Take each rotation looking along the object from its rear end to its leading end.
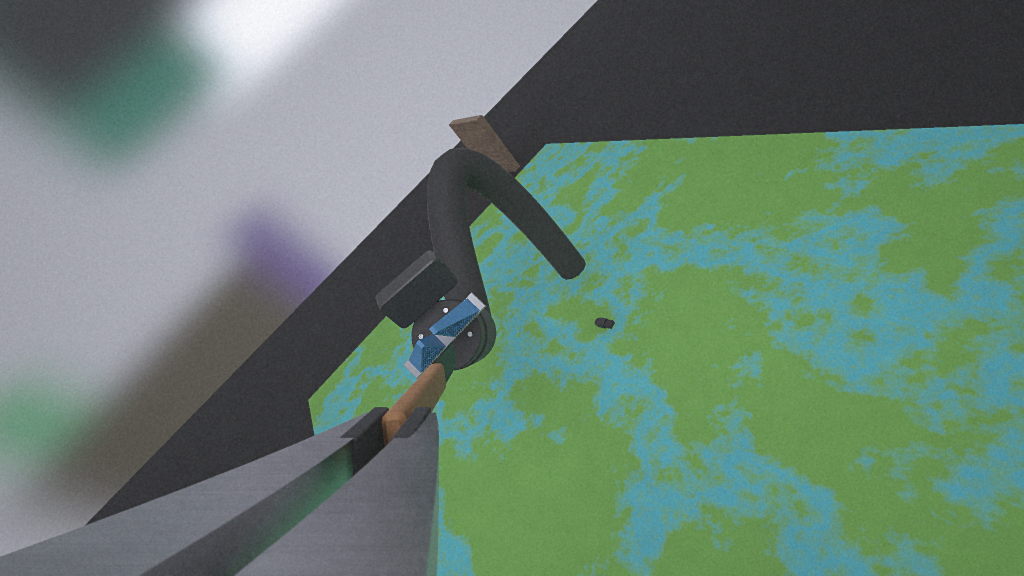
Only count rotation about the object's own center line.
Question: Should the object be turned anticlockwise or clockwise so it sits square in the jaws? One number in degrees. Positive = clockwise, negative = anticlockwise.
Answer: +7
